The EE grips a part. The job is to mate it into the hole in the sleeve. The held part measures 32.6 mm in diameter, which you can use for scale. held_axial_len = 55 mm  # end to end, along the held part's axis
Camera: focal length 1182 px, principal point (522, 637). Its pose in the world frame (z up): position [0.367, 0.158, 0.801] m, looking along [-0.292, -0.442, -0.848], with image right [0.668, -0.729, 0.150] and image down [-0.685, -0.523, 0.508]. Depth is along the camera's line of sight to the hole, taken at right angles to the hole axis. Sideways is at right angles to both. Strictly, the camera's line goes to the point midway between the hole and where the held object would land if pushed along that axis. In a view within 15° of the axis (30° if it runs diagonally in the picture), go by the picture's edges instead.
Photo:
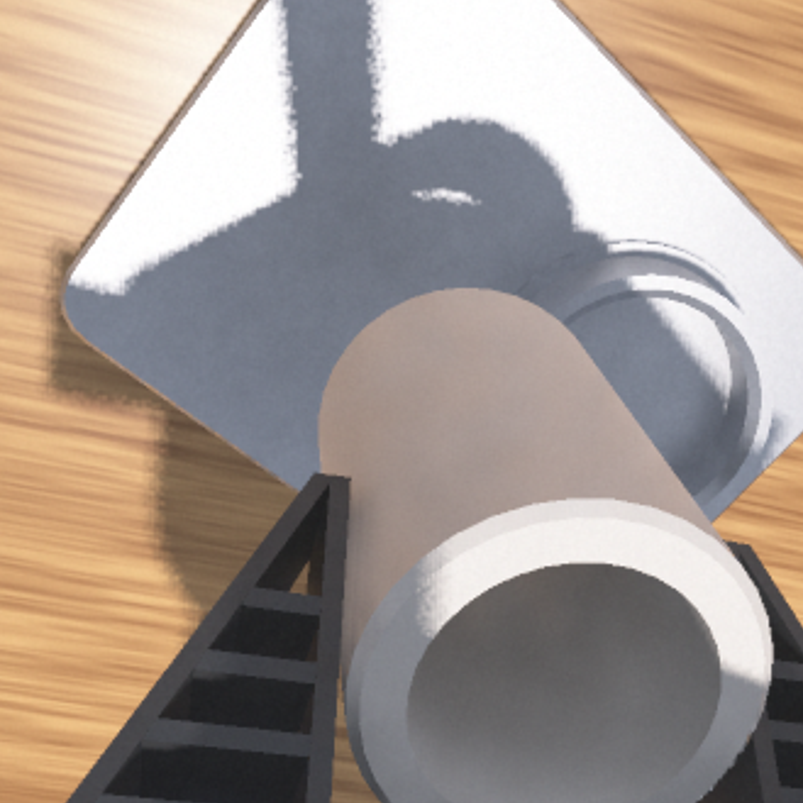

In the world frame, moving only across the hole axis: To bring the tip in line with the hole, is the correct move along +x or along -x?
+x
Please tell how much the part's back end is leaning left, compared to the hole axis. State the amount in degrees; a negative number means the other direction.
-1
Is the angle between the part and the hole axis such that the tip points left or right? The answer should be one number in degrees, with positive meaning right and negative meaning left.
-1
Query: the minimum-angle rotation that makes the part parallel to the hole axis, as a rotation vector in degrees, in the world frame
[-2, -1, 0]
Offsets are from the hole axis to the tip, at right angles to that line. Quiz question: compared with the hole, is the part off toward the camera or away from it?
Toward it
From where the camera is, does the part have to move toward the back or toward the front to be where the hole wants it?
back
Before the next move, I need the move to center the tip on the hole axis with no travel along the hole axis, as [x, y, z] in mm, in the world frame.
[10.0, -31.7, 0.0]
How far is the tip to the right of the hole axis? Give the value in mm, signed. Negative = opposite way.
-20.8
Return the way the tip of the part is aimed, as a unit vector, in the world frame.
[-0.01, 0.03, -1.00]
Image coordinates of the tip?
(464, 432)
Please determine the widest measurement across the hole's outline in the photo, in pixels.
237
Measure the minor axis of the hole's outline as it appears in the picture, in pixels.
212
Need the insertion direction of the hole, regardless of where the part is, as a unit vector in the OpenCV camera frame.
[-0.15, -0.51, 0.85]
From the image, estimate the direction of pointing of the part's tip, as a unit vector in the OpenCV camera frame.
[-0.18, -0.51, 0.84]
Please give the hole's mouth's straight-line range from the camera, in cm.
18.1 cm
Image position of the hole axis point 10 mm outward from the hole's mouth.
(654, 442)
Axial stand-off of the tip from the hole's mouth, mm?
38.5 mm
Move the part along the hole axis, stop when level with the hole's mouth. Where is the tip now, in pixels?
(434, 334)
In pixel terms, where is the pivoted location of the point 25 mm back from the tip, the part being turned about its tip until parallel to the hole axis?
(492, 527)
